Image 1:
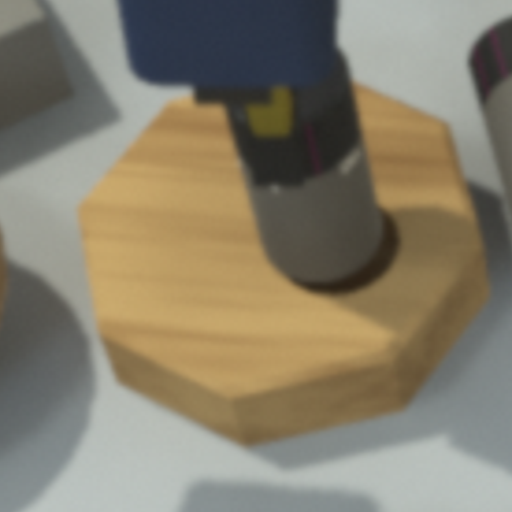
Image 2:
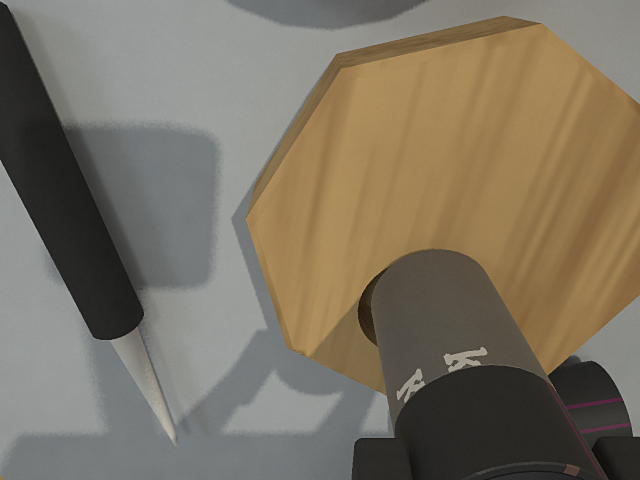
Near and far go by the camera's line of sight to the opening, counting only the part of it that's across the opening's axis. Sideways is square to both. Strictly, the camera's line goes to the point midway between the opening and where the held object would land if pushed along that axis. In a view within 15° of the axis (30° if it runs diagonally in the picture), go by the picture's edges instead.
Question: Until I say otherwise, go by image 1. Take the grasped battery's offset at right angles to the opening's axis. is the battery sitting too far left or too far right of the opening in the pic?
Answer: too far left

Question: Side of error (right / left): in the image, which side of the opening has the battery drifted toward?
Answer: Left

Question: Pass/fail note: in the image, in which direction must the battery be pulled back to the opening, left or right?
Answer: Right

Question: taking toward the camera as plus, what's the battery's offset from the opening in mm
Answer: -2.9 mm
